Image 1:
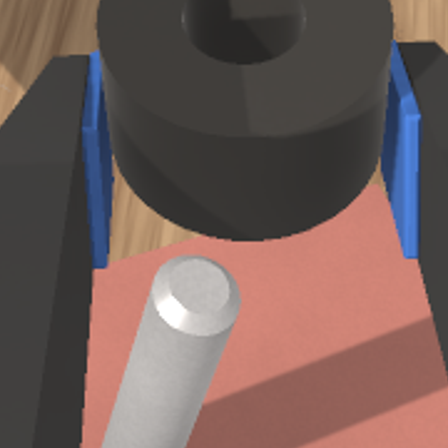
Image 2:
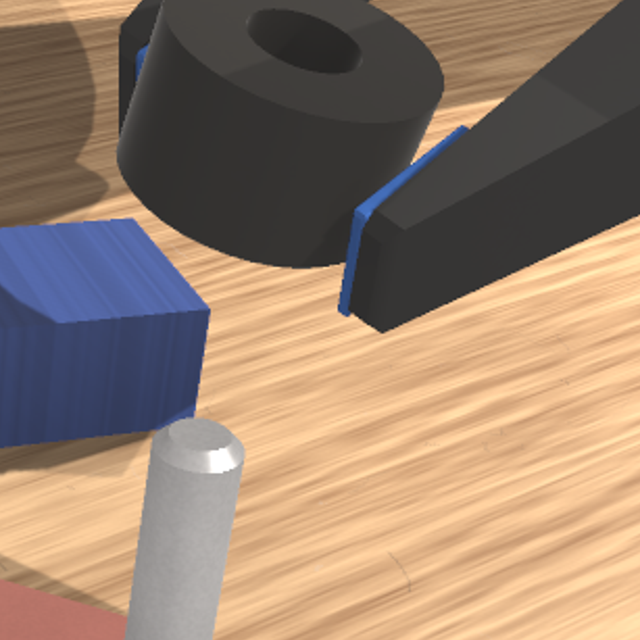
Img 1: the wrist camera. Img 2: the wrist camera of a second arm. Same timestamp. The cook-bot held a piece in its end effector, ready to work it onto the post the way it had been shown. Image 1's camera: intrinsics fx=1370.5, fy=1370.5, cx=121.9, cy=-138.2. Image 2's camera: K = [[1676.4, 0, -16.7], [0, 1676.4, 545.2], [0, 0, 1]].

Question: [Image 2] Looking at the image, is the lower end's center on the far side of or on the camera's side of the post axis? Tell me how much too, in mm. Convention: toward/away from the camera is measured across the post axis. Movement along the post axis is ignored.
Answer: 0.9 mm to the camera's side
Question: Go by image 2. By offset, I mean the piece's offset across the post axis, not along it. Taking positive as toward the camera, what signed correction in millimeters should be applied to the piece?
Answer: -0.9 mm
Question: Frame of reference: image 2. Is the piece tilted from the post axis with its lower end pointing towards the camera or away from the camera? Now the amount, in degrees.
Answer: 7 degrees away
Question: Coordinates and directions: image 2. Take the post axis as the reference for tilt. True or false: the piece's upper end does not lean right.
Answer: false
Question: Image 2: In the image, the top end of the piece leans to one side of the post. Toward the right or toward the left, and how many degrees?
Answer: Toward the right, 11°
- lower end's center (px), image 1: x=245, y=123
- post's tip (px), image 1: x=199, y=286
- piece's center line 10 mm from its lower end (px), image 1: x=244, y=70
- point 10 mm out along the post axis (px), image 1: x=213, y=245
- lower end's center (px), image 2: x=248, y=185
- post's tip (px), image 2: x=200, y=434
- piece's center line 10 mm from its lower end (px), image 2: x=276, y=112
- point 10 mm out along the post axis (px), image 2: x=210, y=368
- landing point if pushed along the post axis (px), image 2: x=207, y=439
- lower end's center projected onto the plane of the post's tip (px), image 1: x=189, y=284
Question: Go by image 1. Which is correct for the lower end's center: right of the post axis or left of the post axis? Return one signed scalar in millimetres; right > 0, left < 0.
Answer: -1.3
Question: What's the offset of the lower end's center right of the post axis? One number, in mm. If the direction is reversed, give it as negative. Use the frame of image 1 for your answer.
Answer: -1.3
